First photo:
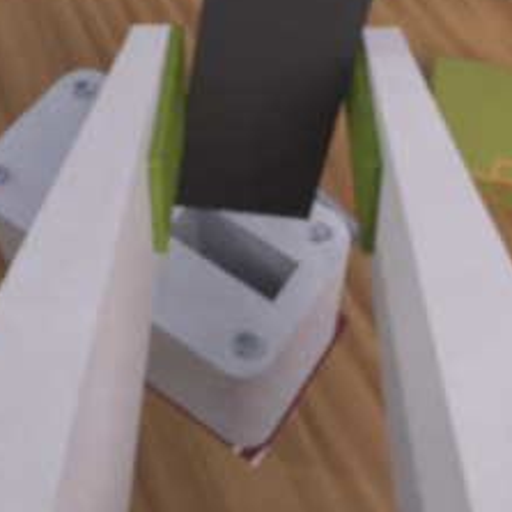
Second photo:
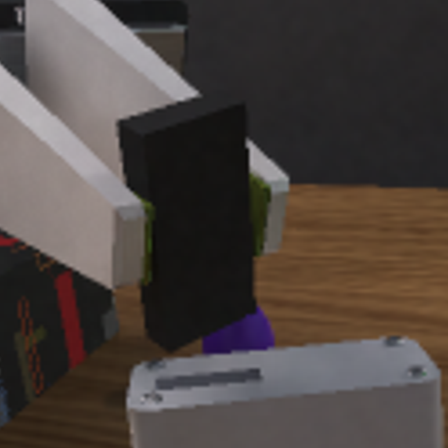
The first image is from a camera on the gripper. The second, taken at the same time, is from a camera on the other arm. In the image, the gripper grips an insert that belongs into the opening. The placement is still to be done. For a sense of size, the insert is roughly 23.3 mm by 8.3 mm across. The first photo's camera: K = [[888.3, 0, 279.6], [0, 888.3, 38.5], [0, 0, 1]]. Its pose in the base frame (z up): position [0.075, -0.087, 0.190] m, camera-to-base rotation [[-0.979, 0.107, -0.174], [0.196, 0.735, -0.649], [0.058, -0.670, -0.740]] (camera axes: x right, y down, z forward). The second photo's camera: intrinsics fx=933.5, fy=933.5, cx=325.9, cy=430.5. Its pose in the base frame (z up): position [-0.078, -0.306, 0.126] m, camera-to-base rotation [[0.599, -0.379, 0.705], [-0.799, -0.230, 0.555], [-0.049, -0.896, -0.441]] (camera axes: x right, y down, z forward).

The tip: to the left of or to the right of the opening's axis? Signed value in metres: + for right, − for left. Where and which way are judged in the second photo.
+0.0002

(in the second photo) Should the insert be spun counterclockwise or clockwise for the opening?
Clockwise

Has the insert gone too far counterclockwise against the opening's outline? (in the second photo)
Yes

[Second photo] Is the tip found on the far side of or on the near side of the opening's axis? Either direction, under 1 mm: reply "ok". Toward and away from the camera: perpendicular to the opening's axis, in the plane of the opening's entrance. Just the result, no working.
Near side

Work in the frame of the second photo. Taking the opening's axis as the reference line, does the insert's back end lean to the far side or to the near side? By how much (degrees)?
Near side, 18.8°

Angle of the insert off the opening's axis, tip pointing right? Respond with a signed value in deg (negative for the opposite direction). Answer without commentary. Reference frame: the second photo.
-0.9
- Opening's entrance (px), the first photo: (232, 247)
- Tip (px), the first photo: (241, 195)
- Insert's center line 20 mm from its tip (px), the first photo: (261, 106)
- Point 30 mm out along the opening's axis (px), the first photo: (227, 162)
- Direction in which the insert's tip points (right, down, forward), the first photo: [-0.18, 0.81, 0.56]
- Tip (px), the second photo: (202, 324)
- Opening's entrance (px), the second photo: (207, 379)
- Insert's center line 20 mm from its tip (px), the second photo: (194, 242)
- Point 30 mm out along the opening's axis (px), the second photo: (192, 246)
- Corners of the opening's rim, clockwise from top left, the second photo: (155, 378), (259, 368), (261, 380), (154, 391)
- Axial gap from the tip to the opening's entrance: 0.0138 m
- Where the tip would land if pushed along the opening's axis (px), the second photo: (209, 384)
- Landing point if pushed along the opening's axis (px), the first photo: (242, 232)

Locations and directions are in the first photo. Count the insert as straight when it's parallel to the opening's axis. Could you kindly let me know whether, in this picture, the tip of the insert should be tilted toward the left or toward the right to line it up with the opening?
The tip should be tilted toward the right.
